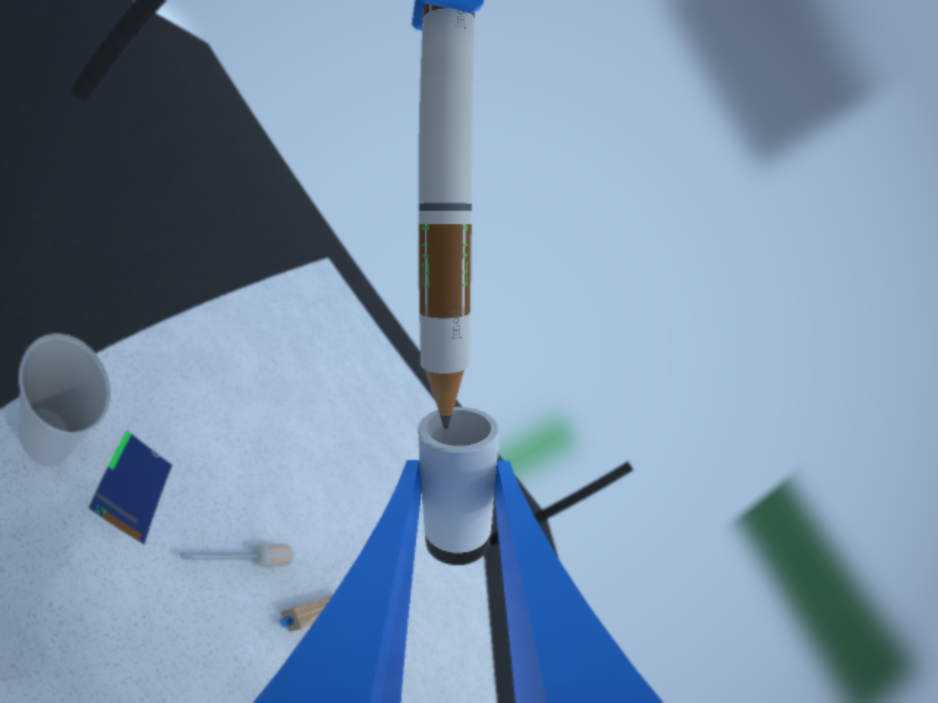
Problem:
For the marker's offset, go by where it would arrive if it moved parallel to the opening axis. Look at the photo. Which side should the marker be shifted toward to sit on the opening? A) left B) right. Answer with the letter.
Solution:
B
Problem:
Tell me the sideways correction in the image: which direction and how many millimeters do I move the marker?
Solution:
Right, 3.1 mm
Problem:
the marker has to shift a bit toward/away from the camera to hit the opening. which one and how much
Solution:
away, 2.3 mm
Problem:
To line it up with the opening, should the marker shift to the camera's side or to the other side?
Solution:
the other side
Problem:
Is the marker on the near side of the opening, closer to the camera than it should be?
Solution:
Yes
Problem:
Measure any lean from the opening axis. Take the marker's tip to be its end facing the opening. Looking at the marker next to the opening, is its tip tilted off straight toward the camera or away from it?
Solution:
Its tip is tilted off toward the camera.
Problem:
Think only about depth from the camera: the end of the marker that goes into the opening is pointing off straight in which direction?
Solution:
Toward the camera
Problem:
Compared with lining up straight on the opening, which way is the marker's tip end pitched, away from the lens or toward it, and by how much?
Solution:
Toward the lens, 2°
